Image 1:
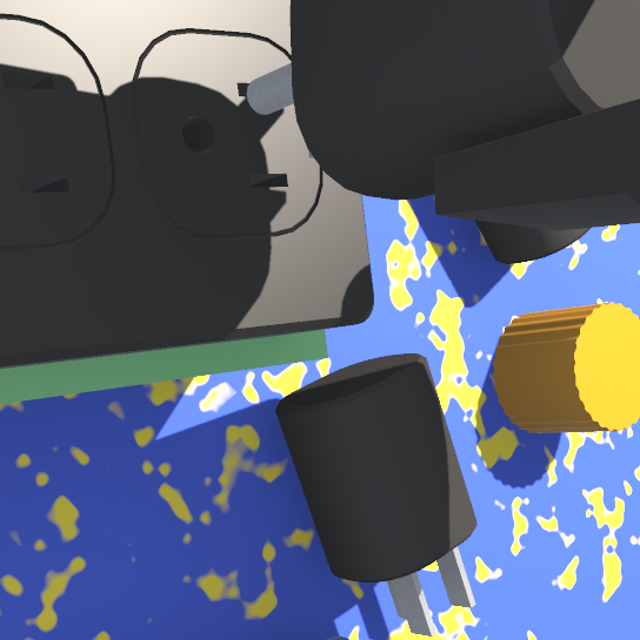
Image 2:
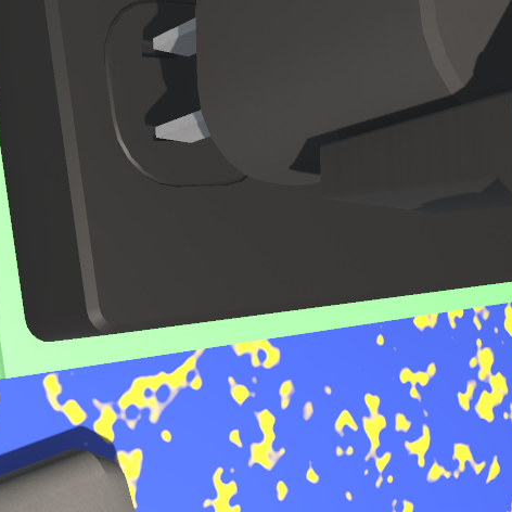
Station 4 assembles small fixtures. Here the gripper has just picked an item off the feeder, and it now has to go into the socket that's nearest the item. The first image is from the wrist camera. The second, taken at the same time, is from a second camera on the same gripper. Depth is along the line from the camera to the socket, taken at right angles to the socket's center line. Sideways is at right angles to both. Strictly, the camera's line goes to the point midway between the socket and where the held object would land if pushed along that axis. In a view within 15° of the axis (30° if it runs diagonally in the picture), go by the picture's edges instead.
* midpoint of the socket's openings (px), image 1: (233, 135)
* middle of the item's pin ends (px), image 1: (294, 104)
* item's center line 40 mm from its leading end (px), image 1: (514, 15)
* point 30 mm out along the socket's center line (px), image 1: (374, 79)
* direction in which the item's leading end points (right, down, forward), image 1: [-0.61, 0.01, 0.79]
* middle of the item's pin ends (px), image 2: (198, 97)
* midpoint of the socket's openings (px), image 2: (190, 94)
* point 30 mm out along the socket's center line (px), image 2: (323, 40)
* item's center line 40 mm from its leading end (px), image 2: (401, 16)
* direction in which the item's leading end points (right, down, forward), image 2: [-0.61, 0.00, 0.79]
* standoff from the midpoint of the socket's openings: 8 mm
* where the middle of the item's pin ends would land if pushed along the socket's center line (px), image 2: (167, 109)
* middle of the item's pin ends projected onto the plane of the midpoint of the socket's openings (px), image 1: (260, 117)

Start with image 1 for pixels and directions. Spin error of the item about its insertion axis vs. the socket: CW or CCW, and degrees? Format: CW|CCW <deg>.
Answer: CW 7

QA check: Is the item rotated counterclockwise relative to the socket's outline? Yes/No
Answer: No

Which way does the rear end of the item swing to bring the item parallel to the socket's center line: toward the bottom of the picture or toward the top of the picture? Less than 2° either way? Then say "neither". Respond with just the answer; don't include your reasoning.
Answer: neither

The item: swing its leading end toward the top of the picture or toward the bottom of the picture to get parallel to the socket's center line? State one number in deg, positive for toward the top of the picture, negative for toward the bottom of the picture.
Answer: 0

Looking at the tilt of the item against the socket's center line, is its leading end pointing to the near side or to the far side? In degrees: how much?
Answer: 0°

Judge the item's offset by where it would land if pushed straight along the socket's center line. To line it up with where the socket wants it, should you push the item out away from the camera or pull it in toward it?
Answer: Pull in

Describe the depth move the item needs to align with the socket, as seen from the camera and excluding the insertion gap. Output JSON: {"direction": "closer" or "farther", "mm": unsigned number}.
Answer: {"direction": "closer", "mm": 6}

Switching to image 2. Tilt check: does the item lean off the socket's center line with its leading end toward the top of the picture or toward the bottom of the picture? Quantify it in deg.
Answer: 0°
